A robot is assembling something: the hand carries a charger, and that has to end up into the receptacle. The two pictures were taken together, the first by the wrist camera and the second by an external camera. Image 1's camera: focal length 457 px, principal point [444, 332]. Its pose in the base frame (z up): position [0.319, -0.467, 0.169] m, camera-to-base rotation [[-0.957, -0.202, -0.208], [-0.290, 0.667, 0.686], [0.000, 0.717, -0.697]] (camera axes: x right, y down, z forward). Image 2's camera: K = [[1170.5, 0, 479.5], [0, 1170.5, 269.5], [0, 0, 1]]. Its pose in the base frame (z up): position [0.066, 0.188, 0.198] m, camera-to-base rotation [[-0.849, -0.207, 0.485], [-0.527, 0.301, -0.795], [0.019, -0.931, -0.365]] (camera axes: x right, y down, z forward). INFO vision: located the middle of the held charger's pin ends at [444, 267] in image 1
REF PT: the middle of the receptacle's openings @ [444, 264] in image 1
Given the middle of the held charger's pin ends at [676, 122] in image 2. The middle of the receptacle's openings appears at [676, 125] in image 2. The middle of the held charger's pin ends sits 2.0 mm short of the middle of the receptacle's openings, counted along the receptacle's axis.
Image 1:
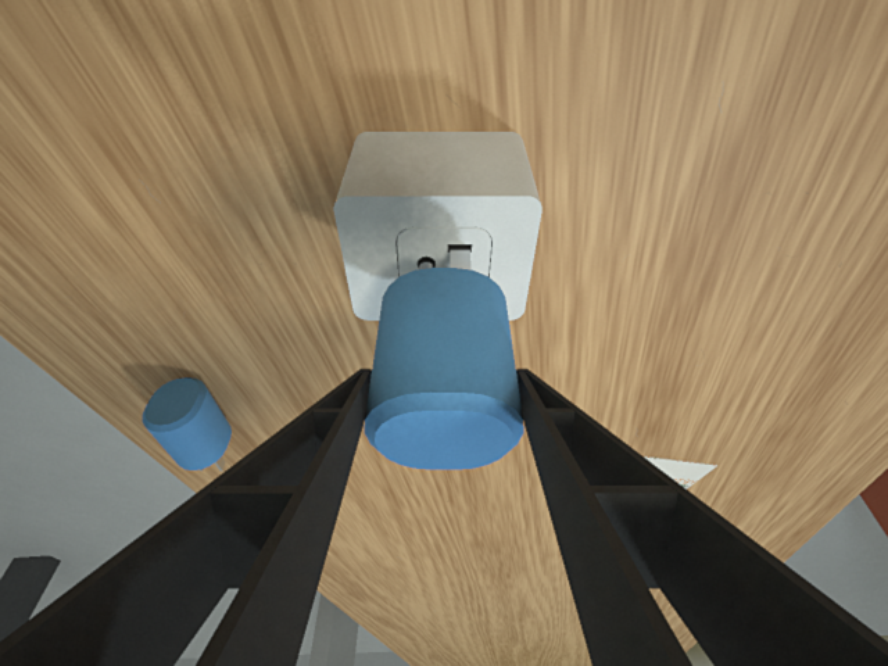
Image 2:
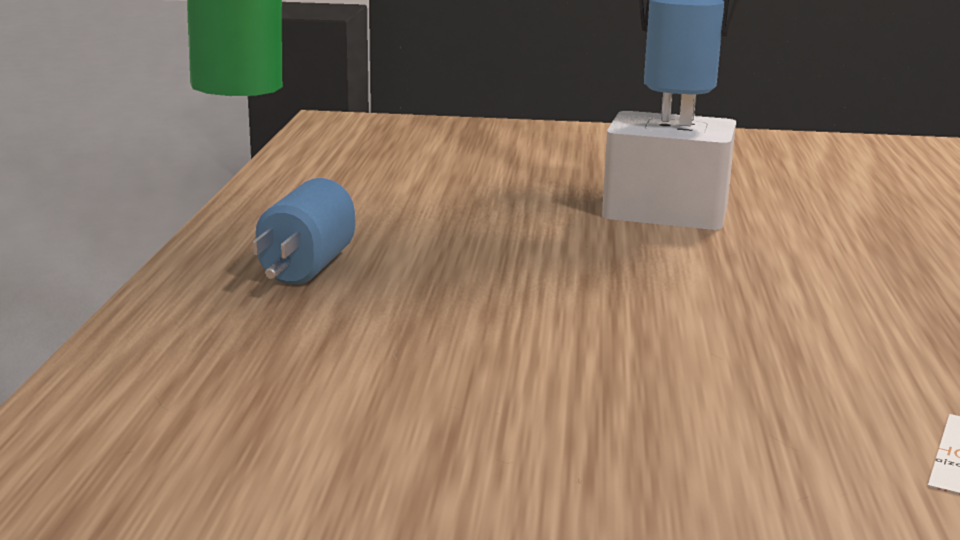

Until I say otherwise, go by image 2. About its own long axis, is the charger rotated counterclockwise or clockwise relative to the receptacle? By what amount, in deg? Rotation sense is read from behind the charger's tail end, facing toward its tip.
0 degrees

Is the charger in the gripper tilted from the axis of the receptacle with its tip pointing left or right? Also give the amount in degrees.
0 degrees
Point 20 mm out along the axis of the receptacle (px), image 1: [444, 304]
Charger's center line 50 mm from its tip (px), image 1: [443, 388]
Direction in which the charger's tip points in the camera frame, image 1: [0.00, -0.72, 0.70]
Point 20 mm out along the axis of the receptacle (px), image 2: [679, 88]
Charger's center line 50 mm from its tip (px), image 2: [684, 26]
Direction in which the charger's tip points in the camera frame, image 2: [-0.02, 0.93, 0.36]
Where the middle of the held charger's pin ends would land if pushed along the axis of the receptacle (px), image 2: [676, 125]
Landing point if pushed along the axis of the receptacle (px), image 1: [444, 263]

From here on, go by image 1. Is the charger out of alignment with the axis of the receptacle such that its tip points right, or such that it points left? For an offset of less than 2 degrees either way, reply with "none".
none

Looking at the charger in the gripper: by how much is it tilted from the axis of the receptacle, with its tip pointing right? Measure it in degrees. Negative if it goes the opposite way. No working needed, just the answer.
0
